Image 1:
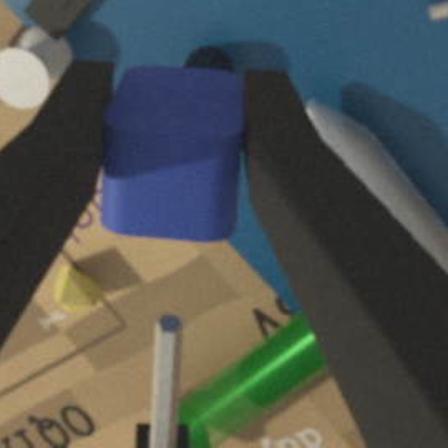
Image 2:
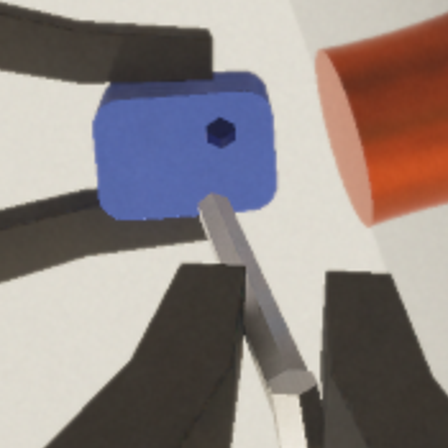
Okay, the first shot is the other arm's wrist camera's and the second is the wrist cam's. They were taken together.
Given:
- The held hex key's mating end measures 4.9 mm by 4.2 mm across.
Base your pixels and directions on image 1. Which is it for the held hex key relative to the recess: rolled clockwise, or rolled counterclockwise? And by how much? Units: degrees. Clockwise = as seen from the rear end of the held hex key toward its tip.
5 degrees counterclockwise

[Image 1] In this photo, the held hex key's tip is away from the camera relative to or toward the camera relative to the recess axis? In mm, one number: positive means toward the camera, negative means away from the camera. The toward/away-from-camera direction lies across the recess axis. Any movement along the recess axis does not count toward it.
1.5

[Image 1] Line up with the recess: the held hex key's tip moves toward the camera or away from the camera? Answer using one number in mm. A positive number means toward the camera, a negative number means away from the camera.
-1.5

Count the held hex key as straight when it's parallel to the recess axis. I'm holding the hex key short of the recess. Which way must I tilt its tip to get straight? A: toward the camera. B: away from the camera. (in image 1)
B

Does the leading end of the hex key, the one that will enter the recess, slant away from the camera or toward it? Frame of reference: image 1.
toward

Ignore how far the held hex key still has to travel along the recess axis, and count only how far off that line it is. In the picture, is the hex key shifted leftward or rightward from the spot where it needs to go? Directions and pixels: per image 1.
It's shifted leftward.

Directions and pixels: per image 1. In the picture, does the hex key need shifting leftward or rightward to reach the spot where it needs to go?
It needs shifting rightward.
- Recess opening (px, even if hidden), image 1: [196, 174]
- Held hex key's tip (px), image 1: [169, 322]
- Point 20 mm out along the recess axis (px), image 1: [190, 280]
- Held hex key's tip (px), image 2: [213, 208]
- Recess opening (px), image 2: [220, 133]
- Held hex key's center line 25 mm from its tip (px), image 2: [242, 277]
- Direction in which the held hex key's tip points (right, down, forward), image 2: [-0.18, -0.23, 0.96]
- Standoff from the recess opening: 27.3 mm
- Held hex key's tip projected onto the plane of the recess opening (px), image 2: [212, 152]
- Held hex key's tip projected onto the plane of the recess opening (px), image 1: [177, 177]
